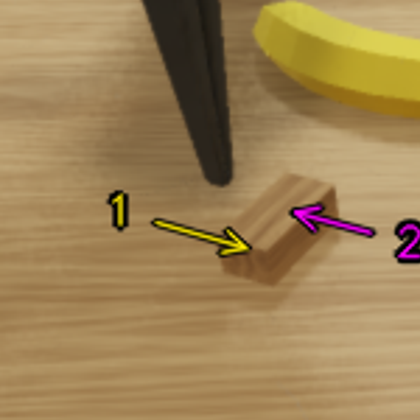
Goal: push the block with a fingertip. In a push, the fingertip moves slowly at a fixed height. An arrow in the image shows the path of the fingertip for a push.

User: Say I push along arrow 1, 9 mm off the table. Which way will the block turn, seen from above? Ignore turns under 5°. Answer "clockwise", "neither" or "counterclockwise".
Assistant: counterclockwise
